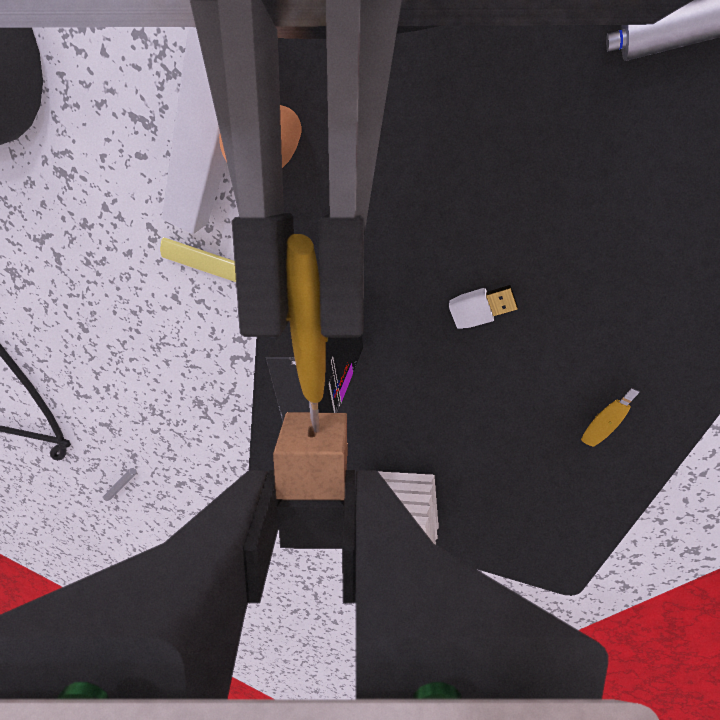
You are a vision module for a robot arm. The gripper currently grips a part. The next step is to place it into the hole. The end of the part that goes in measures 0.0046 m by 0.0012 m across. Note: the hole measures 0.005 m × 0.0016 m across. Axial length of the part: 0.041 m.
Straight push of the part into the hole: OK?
No. Swing the part's rear end 16° away from the camera, pivoting on its leading end. Roll it 16° clockwise, as seen from its rear end. Shift the part 0.06 cm left and 0.10 cm towards the camera. Then slide it straight in.

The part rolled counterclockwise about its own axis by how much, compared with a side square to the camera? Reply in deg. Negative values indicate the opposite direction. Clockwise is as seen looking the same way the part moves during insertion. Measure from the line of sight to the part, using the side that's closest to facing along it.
8

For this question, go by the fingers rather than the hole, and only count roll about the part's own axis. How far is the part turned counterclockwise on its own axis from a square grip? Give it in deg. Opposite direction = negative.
16

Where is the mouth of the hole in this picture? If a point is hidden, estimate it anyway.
x=312, y=430

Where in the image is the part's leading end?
x=315, y=425

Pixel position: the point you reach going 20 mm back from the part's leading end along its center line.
x=308, y=347

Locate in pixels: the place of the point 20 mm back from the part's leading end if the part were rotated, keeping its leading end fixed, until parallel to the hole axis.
x=311, y=334

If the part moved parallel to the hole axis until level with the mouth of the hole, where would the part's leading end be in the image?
x=315, y=428
